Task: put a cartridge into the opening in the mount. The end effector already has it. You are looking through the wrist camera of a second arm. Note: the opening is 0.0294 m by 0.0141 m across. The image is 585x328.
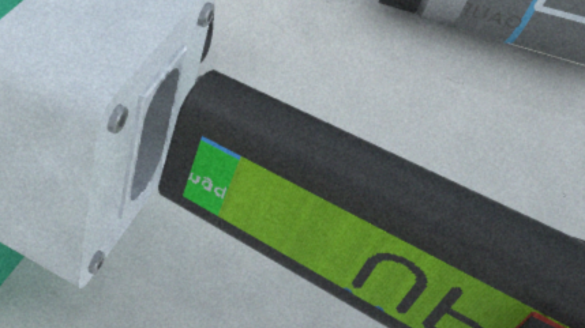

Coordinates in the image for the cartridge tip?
(183, 133)

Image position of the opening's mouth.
(154, 137)

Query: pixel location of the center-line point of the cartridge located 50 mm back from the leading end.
(496, 298)

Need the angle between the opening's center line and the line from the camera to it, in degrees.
77 deg

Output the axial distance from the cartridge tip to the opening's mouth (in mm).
5.1 mm

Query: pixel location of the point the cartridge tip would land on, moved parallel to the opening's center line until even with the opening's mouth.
(156, 122)

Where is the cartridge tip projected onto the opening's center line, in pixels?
(180, 148)

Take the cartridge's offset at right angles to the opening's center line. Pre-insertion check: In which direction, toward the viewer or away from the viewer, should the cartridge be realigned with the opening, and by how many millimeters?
Away from the viewer, 2.9 mm

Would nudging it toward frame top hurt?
Yes

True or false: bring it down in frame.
True

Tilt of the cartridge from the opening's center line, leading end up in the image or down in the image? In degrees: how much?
Up, 5 deg

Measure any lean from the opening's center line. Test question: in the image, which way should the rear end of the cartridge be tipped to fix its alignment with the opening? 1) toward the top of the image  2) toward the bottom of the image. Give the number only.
1
